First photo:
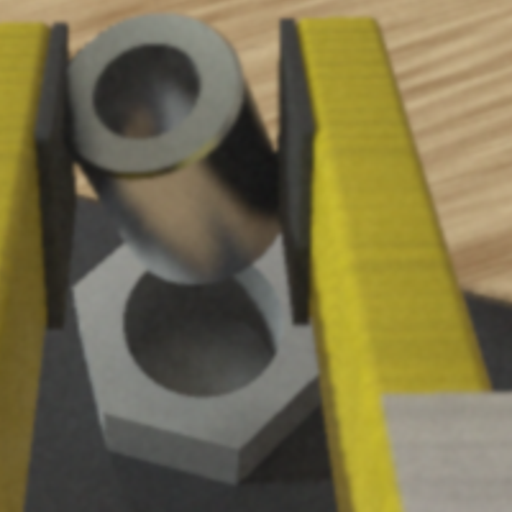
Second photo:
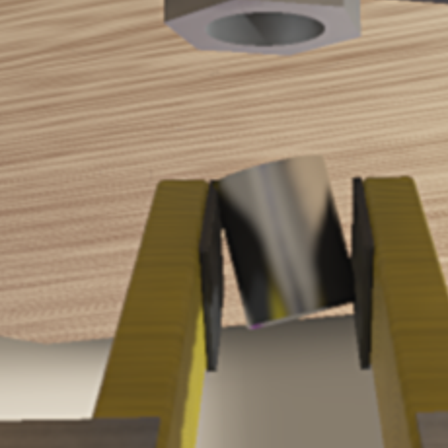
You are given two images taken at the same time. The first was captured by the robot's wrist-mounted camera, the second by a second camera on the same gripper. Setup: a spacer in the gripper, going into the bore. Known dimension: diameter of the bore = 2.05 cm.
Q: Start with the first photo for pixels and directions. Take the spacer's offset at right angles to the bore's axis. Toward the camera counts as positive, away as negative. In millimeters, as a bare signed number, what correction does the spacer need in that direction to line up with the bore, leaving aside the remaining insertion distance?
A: 4.3

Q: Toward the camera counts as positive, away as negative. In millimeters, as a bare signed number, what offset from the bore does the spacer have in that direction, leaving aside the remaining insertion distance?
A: -4.3

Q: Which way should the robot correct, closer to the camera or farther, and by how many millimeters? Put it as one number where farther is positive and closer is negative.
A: -4.3 mm

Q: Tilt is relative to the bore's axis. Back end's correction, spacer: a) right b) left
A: a

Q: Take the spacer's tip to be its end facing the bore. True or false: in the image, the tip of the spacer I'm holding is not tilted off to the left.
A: True
